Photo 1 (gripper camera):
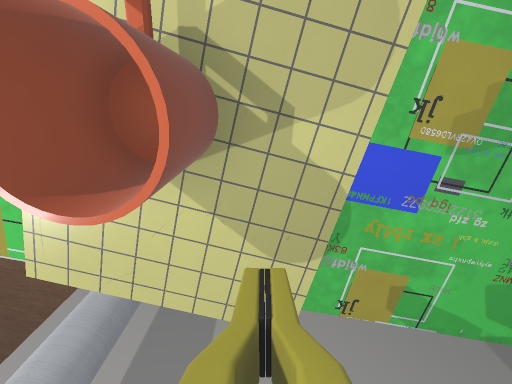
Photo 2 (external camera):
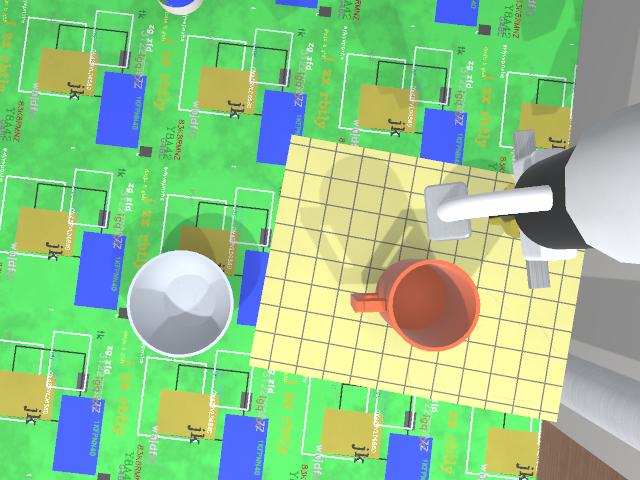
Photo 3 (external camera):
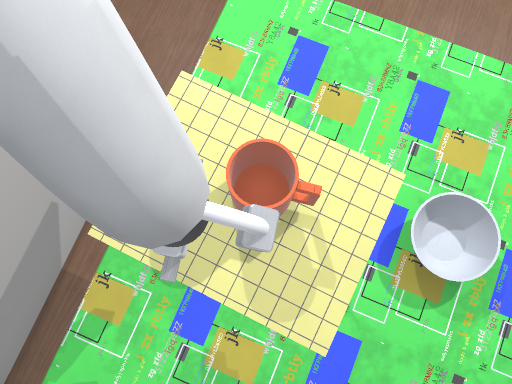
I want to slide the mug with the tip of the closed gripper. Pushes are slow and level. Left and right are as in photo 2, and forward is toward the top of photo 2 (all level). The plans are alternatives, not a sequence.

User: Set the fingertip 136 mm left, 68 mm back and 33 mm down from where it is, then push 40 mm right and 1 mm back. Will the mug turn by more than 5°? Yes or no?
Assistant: No

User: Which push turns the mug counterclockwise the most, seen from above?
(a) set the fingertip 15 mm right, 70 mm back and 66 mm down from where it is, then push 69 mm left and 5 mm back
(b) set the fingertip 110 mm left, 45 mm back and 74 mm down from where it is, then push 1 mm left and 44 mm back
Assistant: (b)

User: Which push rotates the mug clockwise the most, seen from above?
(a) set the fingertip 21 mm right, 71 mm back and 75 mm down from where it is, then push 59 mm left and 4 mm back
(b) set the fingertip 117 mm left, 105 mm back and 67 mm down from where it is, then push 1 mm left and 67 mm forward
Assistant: (b)

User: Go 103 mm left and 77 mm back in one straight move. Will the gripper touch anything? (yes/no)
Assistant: no

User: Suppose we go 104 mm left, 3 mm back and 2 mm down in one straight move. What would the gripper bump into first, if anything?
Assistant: Nothing
